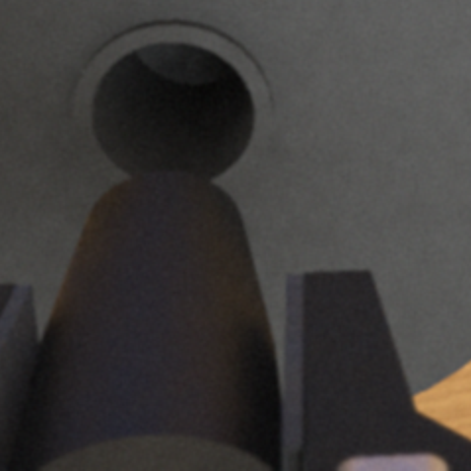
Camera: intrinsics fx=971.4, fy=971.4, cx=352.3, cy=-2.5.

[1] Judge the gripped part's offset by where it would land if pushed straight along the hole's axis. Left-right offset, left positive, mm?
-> -1.7 mm
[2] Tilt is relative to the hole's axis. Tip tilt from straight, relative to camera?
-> 6.7° toward the camera.
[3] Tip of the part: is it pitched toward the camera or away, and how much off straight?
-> Toward, 6.7°
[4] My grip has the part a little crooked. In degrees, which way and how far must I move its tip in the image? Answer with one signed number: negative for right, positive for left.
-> -4.9°
